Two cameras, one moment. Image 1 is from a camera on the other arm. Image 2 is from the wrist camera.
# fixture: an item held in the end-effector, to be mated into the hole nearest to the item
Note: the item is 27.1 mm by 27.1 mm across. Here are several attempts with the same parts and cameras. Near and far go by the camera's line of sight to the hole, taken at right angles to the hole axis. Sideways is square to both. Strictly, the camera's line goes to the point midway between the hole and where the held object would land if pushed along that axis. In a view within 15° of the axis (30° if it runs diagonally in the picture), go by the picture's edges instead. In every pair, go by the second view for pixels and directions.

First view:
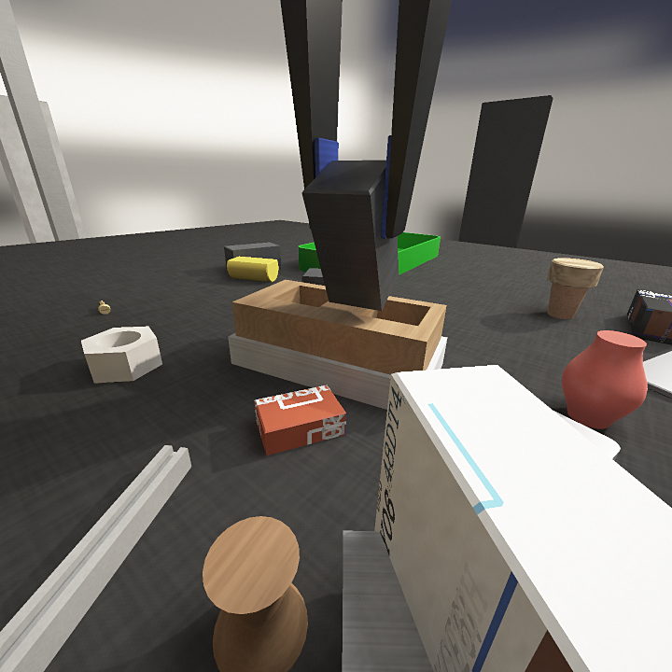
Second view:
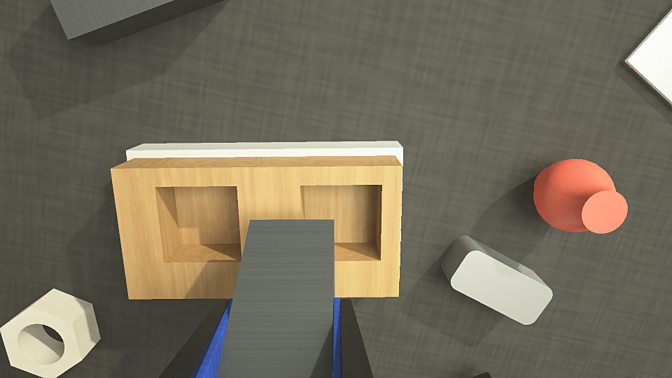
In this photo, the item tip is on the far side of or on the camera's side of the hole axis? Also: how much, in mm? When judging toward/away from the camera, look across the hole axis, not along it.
Far side, 6 mm
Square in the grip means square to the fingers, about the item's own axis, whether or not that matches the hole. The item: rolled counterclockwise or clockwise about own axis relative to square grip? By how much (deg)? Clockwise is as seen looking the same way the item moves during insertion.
Counterclockwise, 0.1°
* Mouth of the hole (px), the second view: (341, 223)
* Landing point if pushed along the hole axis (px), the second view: (297, 236)
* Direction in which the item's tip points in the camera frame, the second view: [0.00, -0.64, 0.77]
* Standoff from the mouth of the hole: 10 mm

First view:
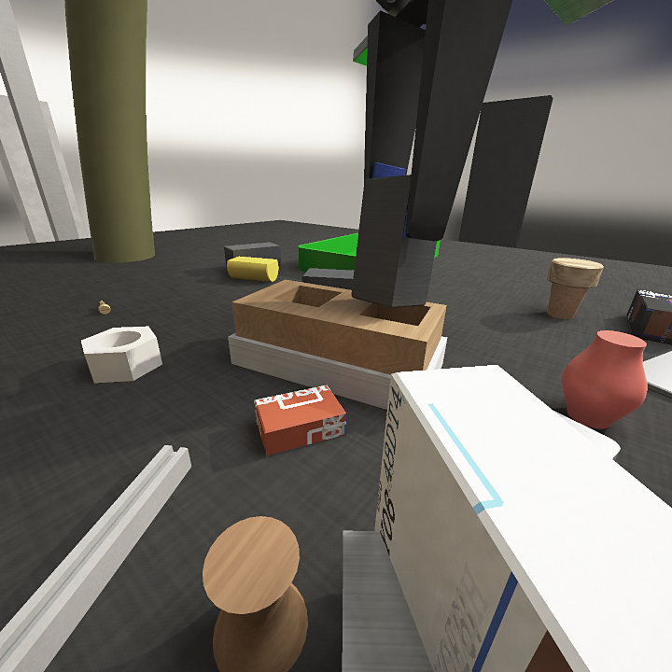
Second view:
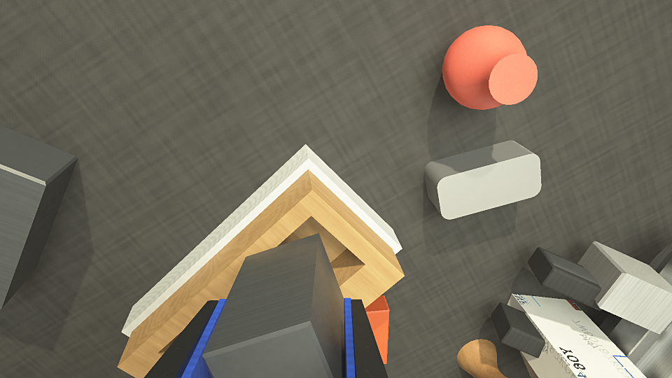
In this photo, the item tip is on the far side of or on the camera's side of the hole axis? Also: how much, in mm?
Far side, 2 mm
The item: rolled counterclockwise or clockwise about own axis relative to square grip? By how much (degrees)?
Counterclockwise, 18.6°
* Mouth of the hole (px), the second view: (309, 266)
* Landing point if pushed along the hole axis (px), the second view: (295, 272)
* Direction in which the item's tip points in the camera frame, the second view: [0.00, -0.27, 0.96]
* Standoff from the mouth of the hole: 3 mm

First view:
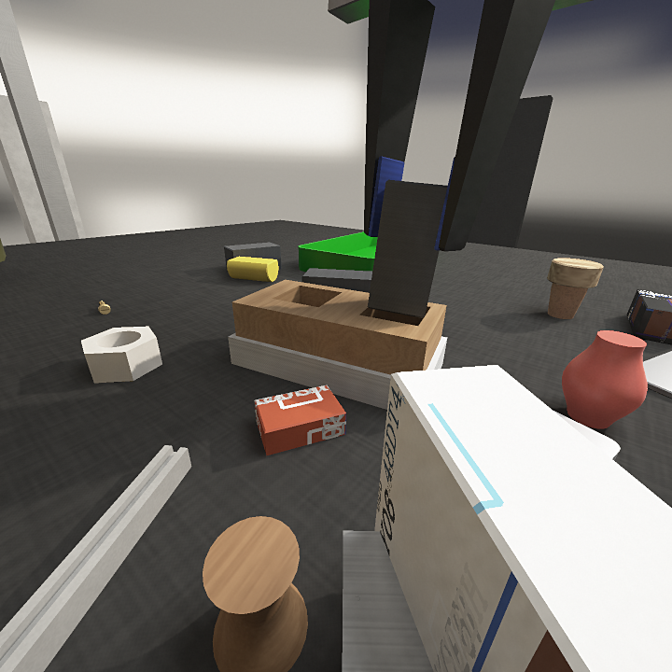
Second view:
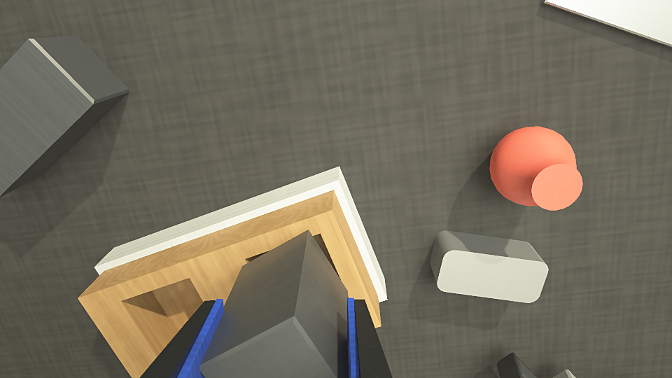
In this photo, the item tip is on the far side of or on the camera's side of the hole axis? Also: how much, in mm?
Camera's side, 2 mm
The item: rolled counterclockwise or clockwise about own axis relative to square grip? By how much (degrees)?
Counterclockwise, 29.7°
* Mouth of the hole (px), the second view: (298, 279)
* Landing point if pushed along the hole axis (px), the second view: (296, 274)
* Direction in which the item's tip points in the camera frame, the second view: [0.00, -0.27, 0.96]
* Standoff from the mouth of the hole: 2 mm

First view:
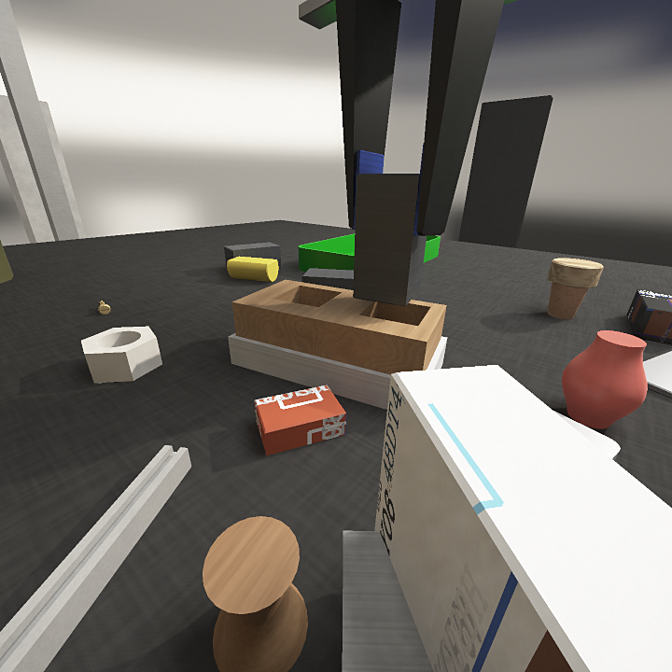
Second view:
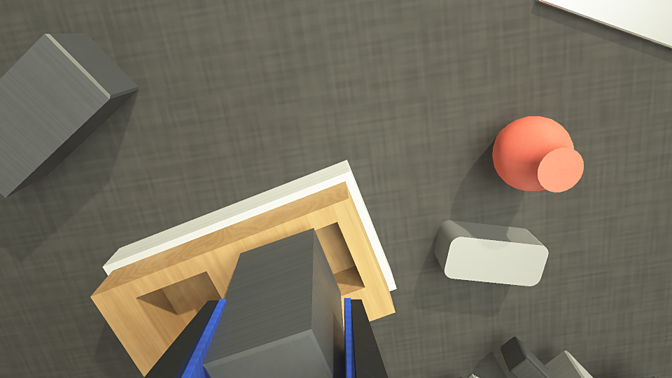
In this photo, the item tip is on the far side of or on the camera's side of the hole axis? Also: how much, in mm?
Camera's side, 2 mm
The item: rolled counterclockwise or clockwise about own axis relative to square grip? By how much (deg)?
Counterclockwise, 19.3°
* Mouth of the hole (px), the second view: (315, 269)
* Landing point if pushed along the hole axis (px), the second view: (292, 264)
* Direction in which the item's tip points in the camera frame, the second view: [-0.04, -0.34, 0.94]
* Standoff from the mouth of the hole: 6 mm

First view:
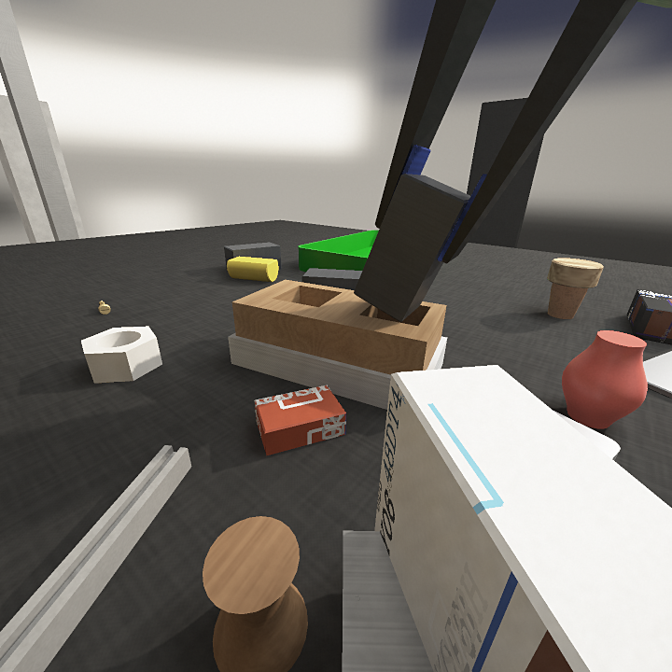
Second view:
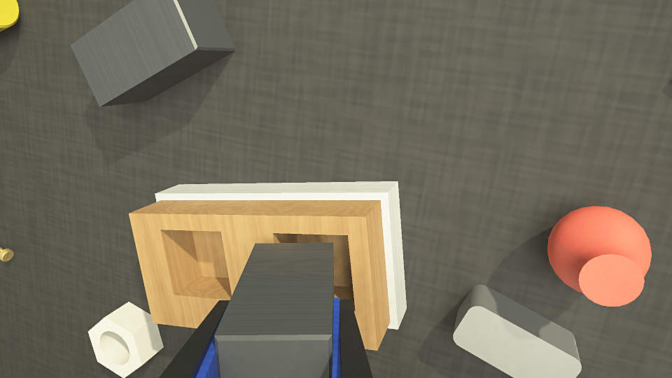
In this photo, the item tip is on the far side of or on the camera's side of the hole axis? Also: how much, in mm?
Far side, 4 mm
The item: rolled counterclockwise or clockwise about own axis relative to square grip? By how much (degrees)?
0.0°
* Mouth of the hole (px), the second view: (313, 272)
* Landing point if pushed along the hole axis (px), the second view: (301, 272)
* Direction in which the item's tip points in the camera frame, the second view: [0.00, -0.27, 0.96]
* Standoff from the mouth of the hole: 5 mm
